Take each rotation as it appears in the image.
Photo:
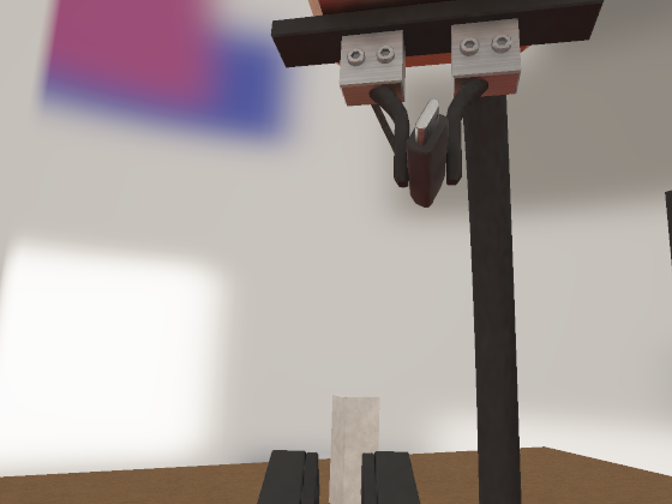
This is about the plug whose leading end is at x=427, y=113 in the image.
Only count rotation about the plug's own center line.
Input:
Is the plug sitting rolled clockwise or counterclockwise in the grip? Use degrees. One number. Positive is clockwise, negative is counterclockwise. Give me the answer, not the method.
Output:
27
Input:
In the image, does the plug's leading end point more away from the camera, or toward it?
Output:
Toward
